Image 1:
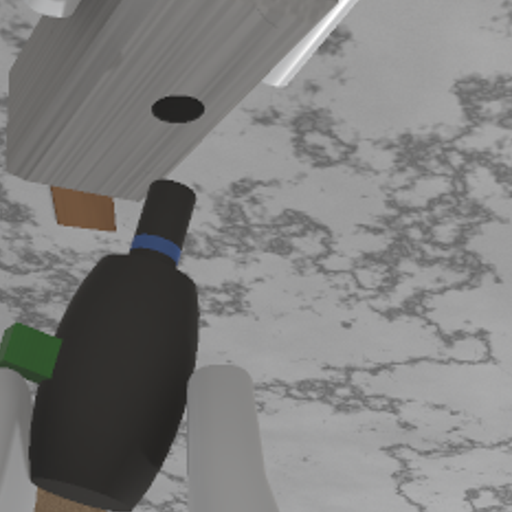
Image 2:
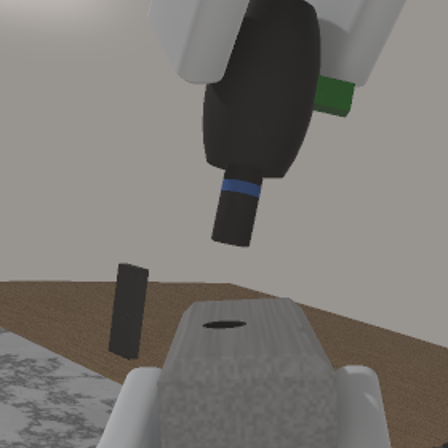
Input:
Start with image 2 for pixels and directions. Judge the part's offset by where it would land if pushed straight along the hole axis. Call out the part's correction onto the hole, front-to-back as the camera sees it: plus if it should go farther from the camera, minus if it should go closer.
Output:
+0.7 mm
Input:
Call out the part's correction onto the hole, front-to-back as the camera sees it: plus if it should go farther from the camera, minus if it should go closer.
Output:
+0.7 mm
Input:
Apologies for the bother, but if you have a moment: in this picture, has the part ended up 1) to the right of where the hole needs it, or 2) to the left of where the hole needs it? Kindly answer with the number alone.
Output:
1
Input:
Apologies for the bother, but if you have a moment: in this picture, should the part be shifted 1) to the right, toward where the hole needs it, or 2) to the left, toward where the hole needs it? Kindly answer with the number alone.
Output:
2
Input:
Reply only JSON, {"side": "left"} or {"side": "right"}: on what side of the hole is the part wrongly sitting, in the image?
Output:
{"side": "right"}
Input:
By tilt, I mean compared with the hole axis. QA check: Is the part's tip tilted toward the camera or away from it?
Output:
The tip is tilted 8° toward the camera.
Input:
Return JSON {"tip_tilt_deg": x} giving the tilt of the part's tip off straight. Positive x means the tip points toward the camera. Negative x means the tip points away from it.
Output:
{"tip_tilt_deg": 8}
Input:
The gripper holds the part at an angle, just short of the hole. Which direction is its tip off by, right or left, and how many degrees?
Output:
Left, 14 degrees
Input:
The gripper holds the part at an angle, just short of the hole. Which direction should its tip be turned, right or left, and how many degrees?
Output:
Right, 14 degrees
